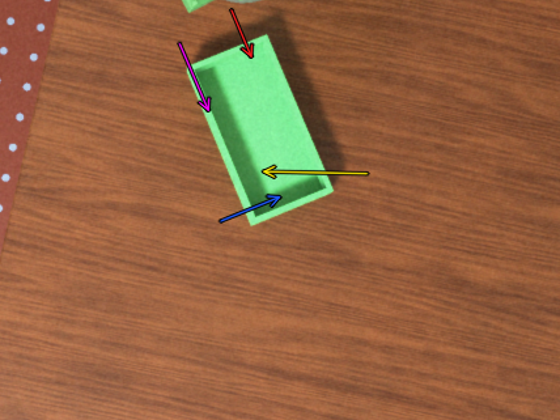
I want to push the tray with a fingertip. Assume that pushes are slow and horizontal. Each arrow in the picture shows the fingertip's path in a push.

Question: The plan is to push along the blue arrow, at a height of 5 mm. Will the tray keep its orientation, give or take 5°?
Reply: No.
